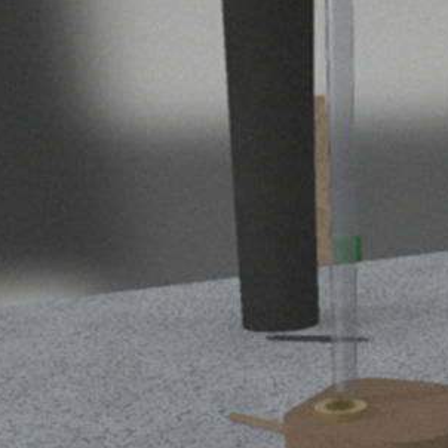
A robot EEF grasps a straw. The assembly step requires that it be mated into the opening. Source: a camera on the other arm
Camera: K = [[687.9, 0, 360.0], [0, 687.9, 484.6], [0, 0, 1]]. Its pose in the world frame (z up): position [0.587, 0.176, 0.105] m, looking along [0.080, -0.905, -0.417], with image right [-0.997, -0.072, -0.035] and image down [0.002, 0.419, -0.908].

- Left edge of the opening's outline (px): (324, 406)

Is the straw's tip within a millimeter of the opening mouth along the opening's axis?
Yes
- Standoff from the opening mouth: 0.9 mm

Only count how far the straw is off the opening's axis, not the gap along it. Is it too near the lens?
No

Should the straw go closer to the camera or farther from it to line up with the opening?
Closer

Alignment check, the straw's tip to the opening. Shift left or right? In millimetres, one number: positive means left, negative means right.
1.5
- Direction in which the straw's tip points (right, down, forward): [0.01, 0.98, 0.20]
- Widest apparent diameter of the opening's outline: 30 px
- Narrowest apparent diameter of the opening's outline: 9 px

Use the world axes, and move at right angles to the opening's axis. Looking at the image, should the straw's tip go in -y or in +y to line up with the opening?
+y
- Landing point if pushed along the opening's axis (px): (345, 394)
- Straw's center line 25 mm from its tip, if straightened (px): (340, 294)

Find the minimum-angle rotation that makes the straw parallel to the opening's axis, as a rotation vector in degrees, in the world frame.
[-13, 0, 0]

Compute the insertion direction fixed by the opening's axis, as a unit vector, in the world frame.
[0.00, 0.00, -1.00]
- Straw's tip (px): (345, 391)

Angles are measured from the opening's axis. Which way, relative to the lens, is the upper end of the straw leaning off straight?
Away from the lens

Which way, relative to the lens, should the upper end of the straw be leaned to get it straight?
Toward the lens

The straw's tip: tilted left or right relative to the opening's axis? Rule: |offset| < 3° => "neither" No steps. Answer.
neither

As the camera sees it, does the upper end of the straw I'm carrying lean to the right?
Yes

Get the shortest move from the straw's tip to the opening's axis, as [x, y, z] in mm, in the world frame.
[0.4, 9.6, 0.0]
